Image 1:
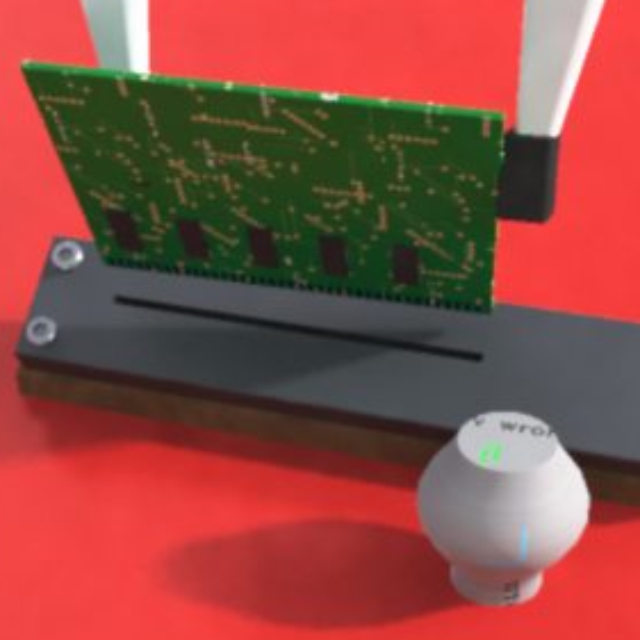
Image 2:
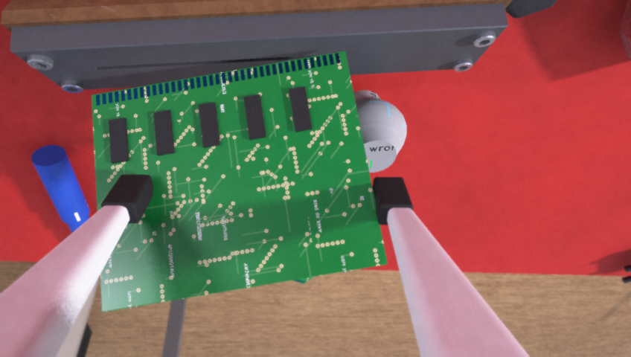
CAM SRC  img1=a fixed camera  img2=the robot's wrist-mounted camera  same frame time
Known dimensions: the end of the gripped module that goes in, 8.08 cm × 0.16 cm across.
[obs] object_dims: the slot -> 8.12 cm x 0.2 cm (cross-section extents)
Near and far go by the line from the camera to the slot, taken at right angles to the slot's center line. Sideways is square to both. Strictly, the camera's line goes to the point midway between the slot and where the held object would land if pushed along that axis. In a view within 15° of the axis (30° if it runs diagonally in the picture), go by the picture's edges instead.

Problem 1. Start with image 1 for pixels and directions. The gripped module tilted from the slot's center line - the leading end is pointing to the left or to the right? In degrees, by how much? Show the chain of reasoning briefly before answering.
Leading end at (294, 286)
50 mm back along its center line: (267, 146)
If it were straight, that would be at (240, 150)
The difference has a component of 26.8 px to the right
At about 5.79 px/mm, that's 26.8 / 5.79 = 4.6 mm
Its rear end leans asin(4.6 / 50) = 5° that way, so its leading end points to the left
Final answer: 5° left
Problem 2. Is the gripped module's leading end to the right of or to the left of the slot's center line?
Right
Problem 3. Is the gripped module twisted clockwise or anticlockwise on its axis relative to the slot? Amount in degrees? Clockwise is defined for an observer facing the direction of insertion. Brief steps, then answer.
Across its leading end, its midline runs from (114, 263) to (482, 311)
Matched to the slot, that would run from (117, 252) to (480, 323)
So it's rolled about 4° anticlockwise
Final answer: 4° anticlockwise
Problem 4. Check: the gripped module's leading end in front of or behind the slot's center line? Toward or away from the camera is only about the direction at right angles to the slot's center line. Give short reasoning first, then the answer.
Image 1: leading end at (294, 286), slot at (291, 327)
Image 2: leading end at (218, 73), slot at (219, 61)
Let g be the gap along the axis, d the offset away from image 1's camera, and s the offset to the right in image 1
s ≈ 3.8 mm
In image 1 it looks 7.3 mm out along the axis: 0.48 g + 0.88 d - 0.01 s = 7.3
In image 2 it looks 3.6 mm out along the axis: 0.89 g - 0.32 d - 0.32 s = 3.6
Solving: g = 7.0 mm, d = 4.5 mm
Final answer: Behind
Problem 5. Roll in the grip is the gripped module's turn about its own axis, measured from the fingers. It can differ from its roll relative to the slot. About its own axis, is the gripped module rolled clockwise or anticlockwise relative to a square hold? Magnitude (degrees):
4° anticlockwise
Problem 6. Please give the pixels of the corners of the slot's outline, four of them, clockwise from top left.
(120, 295), (476, 352), (474, 361), (117, 303)
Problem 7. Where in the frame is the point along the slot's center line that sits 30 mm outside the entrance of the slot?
(261, 256)
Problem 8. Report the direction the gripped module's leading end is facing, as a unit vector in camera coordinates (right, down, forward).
[0.10, 0.32, 0.94]
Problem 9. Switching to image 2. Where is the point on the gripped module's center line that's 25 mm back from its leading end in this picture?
(227, 148)
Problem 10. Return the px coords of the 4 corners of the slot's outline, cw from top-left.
(98, 66), (337, 54), (336, 57), (101, 69)
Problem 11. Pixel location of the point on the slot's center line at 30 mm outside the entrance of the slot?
(222, 149)
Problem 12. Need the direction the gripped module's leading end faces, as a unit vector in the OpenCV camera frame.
[-0.16, -0.96, 0.22]
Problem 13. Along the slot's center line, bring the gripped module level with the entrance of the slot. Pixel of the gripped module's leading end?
(218, 53)
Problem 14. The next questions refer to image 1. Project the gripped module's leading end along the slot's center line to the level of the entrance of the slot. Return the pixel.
(301, 302)
